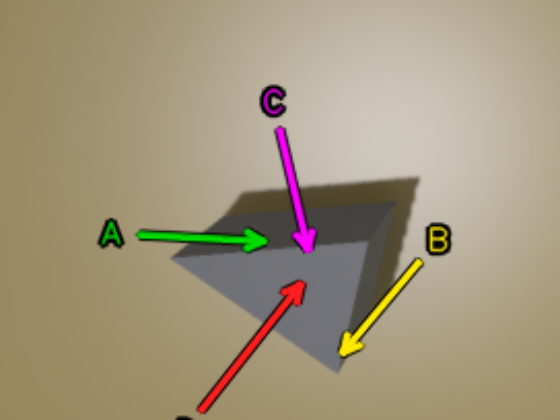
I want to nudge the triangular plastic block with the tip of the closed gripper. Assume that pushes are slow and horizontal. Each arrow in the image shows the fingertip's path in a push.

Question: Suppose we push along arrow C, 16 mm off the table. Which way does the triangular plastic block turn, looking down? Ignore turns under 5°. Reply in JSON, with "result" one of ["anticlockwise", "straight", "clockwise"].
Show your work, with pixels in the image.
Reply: The push goes from (279, 130) to (307, 249).
In the image, it goes mostly down.
The center of mass is at (312, 268).
The push's line passes through the center of mass.
Pushing down, through the center of mass, slides it with almost no turn.
Answer: {"result": "straight"}
